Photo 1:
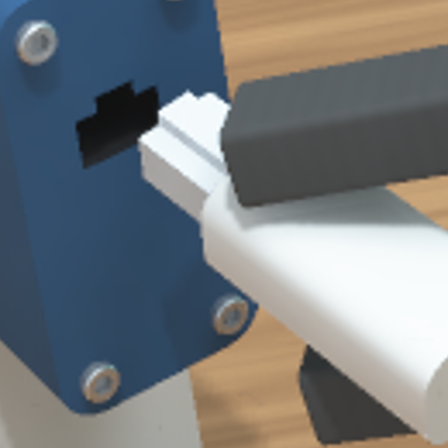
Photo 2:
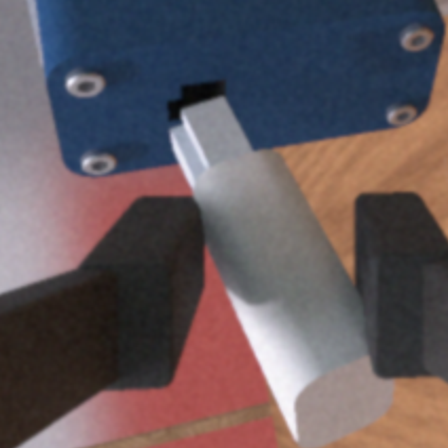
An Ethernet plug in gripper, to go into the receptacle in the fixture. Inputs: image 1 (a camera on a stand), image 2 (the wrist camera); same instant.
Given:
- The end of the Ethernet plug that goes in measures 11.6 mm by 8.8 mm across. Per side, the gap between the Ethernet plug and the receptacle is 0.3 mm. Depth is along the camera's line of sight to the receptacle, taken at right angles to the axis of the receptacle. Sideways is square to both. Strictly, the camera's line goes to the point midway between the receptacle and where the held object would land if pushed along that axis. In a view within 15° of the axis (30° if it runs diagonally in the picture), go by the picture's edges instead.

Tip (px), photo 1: (175, 133)
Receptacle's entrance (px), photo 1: (120, 127)
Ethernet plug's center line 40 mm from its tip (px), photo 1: (407, 310)
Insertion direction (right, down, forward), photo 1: [-0.49, -0.29, 0.82]
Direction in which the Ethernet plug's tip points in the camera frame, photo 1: [-0.60, -0.39, 0.70]
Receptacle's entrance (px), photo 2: (203, 105)
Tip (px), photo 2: (206, 127)
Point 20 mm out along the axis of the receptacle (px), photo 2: (227, 206)
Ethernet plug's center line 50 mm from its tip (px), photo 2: (339, 389)
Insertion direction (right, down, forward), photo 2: [-0.32, -0.77, 0.56]
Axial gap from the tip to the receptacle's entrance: 7.3 mm
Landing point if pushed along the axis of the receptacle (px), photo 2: (198, 92)
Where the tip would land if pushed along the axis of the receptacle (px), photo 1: (144, 109)
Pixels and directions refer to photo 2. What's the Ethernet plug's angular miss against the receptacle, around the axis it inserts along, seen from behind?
3 degrees counterclockwise
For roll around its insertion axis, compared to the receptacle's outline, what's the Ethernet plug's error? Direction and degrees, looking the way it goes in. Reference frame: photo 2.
Counterclockwise 3°
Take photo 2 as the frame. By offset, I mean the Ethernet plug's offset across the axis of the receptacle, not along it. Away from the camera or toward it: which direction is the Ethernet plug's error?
Toward the camera.
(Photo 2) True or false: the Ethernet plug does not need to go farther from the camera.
False
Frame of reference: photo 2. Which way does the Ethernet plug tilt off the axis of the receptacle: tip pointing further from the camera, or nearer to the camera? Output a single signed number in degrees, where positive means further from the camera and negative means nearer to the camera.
5
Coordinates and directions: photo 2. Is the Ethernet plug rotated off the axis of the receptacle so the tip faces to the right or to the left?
Left
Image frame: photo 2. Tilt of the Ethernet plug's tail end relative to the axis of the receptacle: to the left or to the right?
Right
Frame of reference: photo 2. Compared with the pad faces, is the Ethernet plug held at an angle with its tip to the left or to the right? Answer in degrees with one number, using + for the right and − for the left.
-23
